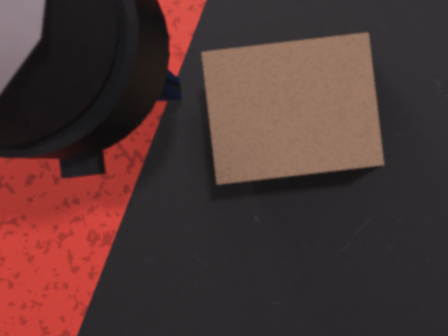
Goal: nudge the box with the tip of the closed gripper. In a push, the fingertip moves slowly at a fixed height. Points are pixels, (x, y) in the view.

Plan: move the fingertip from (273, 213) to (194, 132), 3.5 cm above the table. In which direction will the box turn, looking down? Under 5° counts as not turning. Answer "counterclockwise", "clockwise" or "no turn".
clockwise
